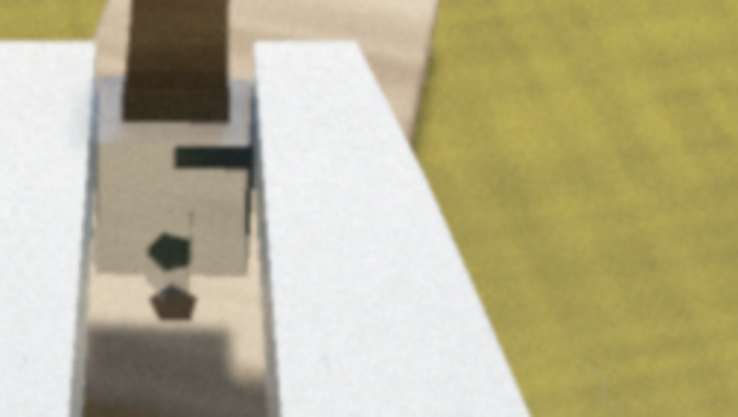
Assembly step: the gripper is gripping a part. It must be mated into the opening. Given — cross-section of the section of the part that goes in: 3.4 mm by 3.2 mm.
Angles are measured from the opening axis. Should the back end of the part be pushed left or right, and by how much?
Right, 2°
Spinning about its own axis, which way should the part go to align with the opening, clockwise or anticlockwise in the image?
It should go clockwise.
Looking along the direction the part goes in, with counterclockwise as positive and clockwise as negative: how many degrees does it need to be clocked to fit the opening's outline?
-13°
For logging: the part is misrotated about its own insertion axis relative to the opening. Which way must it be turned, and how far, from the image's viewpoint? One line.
clockwise 13 degrees
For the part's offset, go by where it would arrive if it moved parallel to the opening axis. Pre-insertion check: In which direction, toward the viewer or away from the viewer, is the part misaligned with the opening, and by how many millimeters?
Toward the viewer, 2.6 mm
